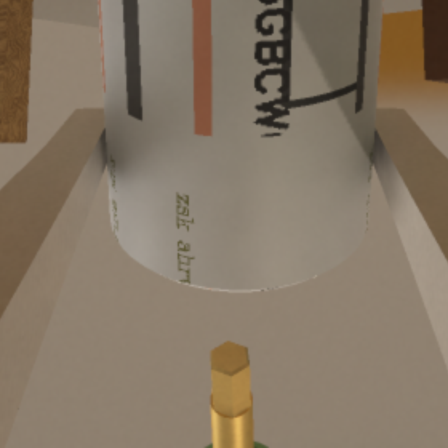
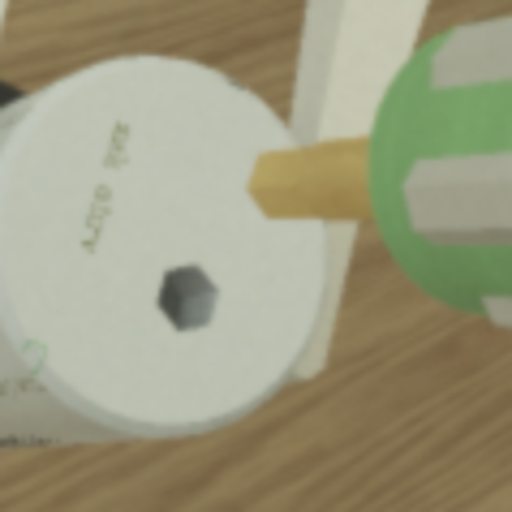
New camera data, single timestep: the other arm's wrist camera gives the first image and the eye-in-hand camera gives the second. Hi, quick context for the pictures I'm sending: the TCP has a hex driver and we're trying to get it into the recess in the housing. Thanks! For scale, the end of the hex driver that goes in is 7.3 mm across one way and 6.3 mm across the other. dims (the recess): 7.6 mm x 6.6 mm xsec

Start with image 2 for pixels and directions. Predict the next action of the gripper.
Tilt the hex driver's back end 6° up in the image, pivoting on its tip. Turn it 2° counterclockwise, as seen from its back end. Move the hex driver 9 mm down in the image and 1 mm away from the camera. Then guide it straight in.
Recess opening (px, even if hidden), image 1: (261, 197)
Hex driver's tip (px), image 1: (229, 356)
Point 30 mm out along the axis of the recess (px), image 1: (258, 345)
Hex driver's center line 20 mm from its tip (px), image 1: (233, 439)
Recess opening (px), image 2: (188, 297)
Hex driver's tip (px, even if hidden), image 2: (278, 184)
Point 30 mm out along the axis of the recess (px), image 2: (331, 268)
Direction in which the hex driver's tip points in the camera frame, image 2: [-0.39, 0.00, 0.92]
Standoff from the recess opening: 26 mm
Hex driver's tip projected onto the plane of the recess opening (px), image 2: (160, 218)
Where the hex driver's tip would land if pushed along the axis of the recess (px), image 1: (229, 221)
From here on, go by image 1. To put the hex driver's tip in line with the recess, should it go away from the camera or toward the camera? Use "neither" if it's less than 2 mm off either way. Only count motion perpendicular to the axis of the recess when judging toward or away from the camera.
Away
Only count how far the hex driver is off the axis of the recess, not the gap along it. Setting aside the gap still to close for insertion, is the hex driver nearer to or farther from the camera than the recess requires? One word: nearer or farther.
nearer
